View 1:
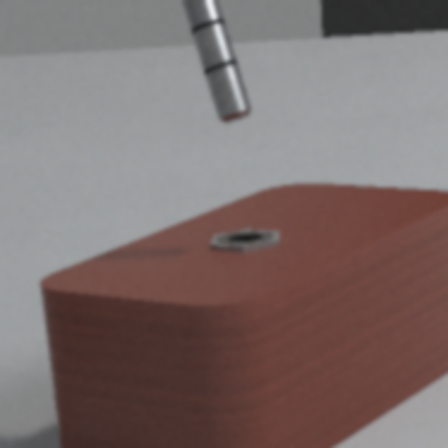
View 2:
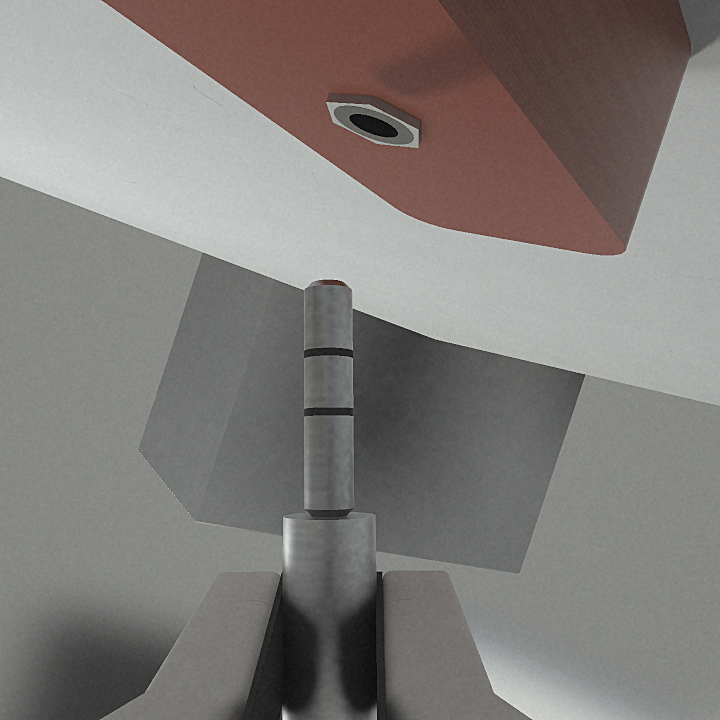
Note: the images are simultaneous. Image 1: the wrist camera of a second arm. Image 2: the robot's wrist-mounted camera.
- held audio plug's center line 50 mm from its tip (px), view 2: (330, 681)
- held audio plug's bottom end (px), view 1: (236, 119)
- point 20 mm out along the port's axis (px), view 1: (237, 128)
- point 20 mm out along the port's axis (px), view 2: (326, 270)
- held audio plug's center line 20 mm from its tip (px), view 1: (203, 10)
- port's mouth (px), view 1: (245, 237)
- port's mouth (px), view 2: (373, 125)

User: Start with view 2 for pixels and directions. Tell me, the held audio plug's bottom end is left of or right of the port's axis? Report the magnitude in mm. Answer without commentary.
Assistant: right, 0.8 mm

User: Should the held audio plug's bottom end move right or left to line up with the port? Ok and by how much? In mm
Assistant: left, 0.8 mm
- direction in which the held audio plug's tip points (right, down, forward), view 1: [0.31, 0.94, 0.15]

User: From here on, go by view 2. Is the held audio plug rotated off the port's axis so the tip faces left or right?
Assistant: left

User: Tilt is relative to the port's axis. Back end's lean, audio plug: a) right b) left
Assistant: a
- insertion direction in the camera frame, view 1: [0.08, 0.91, 0.42]

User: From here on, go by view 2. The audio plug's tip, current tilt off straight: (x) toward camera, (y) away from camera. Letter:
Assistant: y

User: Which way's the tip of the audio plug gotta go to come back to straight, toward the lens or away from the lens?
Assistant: Toward

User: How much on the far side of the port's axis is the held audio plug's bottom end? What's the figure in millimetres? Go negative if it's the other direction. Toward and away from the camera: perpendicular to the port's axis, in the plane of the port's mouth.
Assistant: 0.3
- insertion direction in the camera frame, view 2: [0.31, -0.95, 0.00]
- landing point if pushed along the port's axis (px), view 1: (245, 236)
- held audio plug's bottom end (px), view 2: (328, 283)
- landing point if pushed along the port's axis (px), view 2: (379, 128)

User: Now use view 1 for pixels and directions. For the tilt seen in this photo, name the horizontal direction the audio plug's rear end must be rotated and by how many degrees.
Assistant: Right, 14°

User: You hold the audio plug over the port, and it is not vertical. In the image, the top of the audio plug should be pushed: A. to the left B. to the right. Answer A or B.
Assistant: B
